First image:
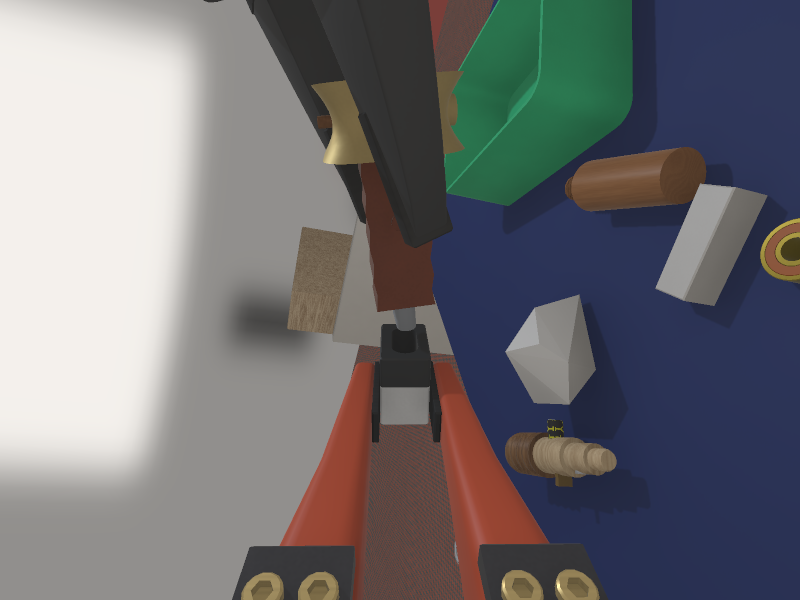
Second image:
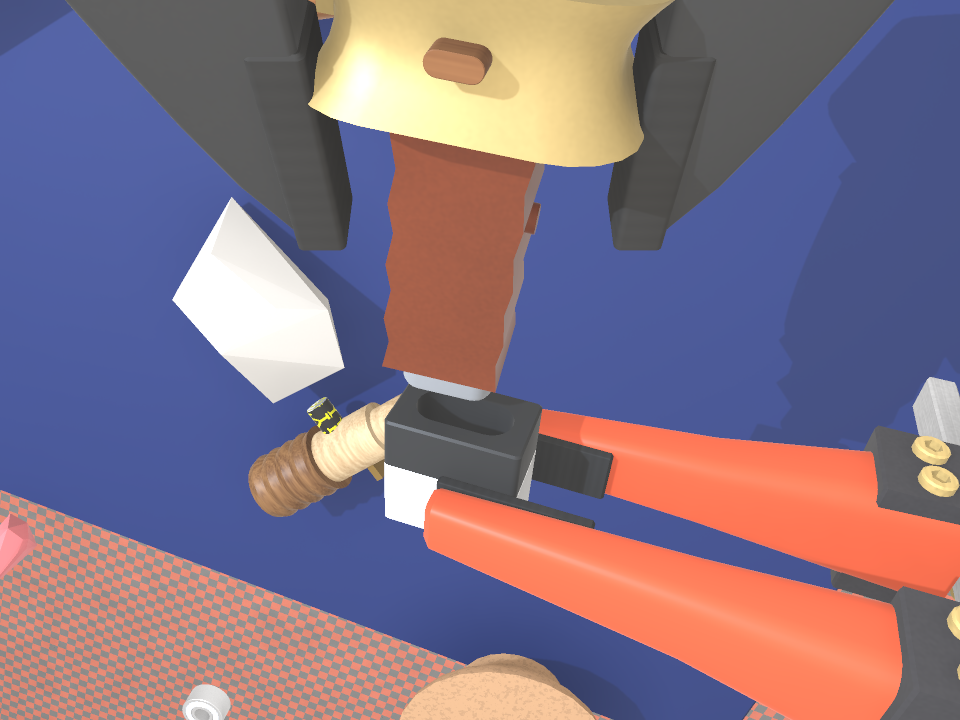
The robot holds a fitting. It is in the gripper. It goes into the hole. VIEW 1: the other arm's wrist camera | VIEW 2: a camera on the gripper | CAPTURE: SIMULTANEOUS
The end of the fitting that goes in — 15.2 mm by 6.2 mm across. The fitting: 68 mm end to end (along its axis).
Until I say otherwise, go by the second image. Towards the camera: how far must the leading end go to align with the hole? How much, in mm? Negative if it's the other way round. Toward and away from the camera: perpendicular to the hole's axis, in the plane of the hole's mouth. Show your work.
The second image: leading end at (447, 382), hole at (465, 412)
The first image: leading end at (404, 319), hole at (404, 339)
Let g be the gap along the axis, d the offset away from the second image's camera, and s the offset to the right in the second image
s ≈ -3.3 mm
In the second image it looks 4.8 mm out along the axis: 0.76 g + 0.65 d + 0.01 s = 4.8
In the first image it looks -0.1 mm across the axis (right is positive): 0.94 d + 0.33 s = -0.1
Solving: g = 5.5 mm, d = 1.1 mm
Answer: +1.1
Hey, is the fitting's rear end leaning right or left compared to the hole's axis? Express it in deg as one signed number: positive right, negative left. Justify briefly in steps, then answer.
Leading end at (447, 382)
50 mm back along its center line: (480, 96)
If it were straight, that would be at (464, 79)
The difference has a component of 16.9 px right
At about 7.88 px/mm, that's 16.9 / 7.88 = 2.1 mm
Its rear end leans asin(2.1 / 50) = 2° that way, so its leading end points left
Answer: +2
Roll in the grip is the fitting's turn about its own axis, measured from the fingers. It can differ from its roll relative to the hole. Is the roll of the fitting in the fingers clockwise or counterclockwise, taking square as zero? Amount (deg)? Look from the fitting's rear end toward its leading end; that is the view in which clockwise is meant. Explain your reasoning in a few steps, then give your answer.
Across its leading end, its midline runs from (406, 372) to (488, 392)
Square in the fingers, that would run from (405, 379) to (489, 385)
So it's rolled about 12° clockwise
Answer: Clockwise, 12 degrees
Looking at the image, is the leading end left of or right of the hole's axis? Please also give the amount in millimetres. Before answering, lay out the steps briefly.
Leading end at (447, 382), hole at (465, 412)
Gap along the axis ≈ 5.4 mm
Pushed straight in, it lands at (446, 406)
Its miss has a component of 19.3 px left
Scale that way ≈ 5.81 px/mm
Offset = 19.3 / 5.81 = 3.3 mm
Answer: Left, 3.3 mm
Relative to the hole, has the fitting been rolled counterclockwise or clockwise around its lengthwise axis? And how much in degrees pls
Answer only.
Counterclockwise, 6 degrees
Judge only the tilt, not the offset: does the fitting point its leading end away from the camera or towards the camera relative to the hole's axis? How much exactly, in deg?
Away, 6 degrees
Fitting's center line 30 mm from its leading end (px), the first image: (396, 229)
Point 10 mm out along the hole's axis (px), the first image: (404, 311)
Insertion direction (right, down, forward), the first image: [-0.01, 0.92, 0.38]
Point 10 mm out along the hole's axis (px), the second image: (468, 365)
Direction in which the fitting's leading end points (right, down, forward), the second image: [-0.11, 0.73, 0.67]
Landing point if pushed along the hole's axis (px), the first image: (404, 334)
